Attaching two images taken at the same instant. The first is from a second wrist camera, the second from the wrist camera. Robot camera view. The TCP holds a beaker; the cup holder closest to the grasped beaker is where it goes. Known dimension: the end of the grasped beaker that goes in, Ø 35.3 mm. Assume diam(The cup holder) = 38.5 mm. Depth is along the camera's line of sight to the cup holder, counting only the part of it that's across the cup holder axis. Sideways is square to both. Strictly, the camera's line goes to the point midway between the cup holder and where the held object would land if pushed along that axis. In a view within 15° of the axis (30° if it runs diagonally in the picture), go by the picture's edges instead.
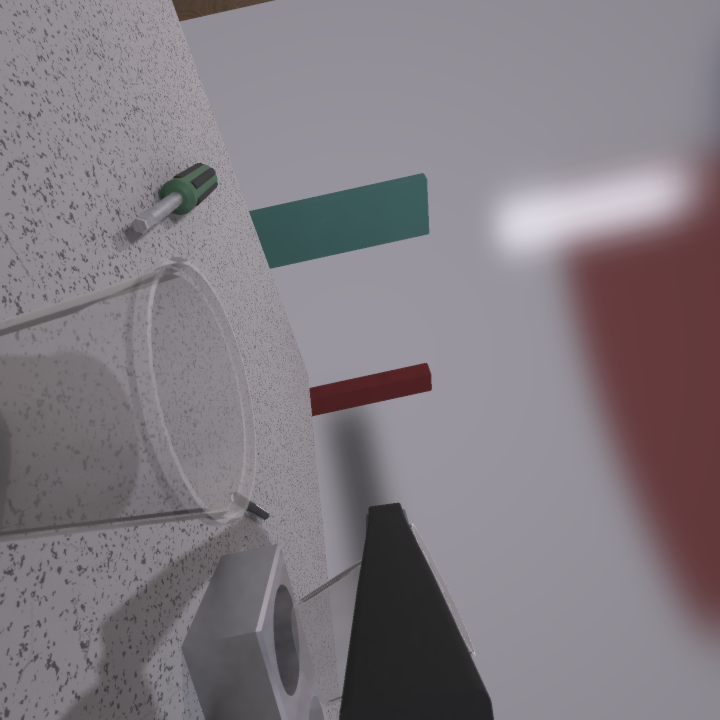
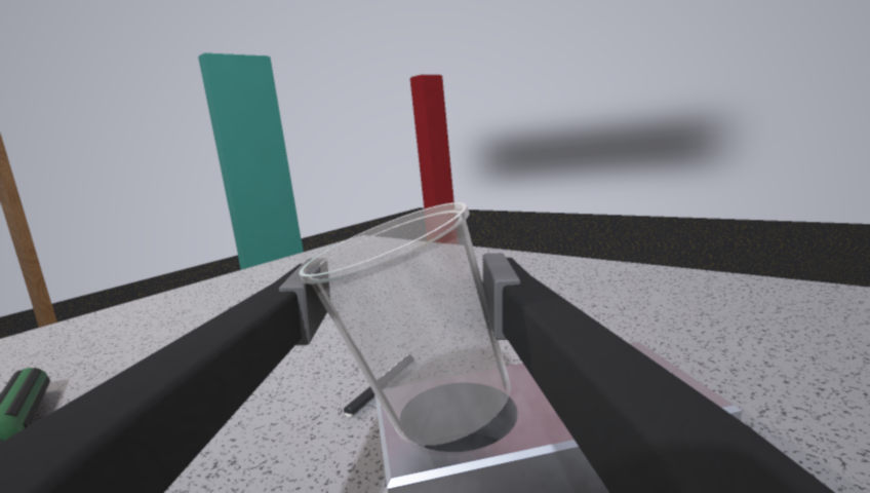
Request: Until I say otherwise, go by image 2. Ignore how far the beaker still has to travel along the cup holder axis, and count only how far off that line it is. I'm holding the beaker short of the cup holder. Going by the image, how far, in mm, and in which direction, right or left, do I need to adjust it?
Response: 1.5 mm, right

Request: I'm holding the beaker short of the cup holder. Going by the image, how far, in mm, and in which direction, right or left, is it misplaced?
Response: 1.5 mm, left

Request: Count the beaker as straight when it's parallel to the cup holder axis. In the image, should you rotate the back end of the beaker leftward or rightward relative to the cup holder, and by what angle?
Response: Rightward, 15°

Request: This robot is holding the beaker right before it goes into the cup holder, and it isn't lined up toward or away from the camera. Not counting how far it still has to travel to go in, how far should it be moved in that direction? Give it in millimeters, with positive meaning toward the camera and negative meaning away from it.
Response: -14.3 mm

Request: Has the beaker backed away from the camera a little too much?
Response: No

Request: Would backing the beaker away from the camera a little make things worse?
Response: No
